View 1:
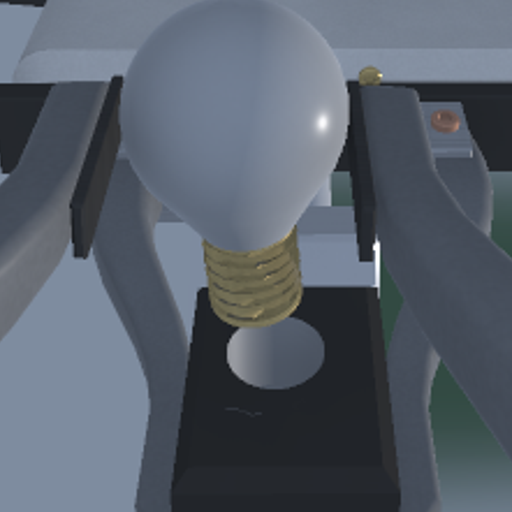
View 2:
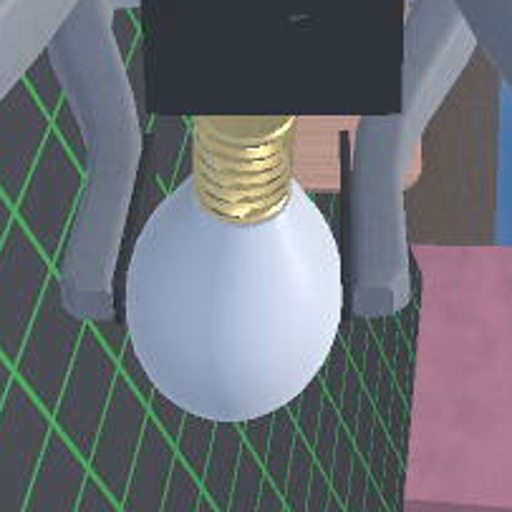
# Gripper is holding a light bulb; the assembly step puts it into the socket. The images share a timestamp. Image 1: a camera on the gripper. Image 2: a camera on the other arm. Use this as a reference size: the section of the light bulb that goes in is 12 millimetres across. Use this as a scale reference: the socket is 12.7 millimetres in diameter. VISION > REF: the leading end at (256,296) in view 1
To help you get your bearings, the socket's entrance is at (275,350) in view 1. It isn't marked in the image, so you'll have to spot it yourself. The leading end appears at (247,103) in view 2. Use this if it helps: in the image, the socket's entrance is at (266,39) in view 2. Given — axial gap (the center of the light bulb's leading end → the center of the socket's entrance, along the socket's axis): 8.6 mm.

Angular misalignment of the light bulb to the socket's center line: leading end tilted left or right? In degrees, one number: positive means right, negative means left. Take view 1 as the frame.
4.2
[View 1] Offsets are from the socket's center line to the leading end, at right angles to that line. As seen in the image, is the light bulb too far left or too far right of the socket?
Too far left
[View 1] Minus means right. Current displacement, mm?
2.3 mm
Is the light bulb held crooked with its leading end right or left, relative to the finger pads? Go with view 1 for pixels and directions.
right
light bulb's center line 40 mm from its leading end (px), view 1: (223,13)
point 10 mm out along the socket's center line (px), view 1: (274,288)
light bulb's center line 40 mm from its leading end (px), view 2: (229,364)
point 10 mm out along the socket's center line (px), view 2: (267,112)
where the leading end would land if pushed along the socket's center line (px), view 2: (245,40)
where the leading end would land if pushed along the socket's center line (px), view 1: (257,349)
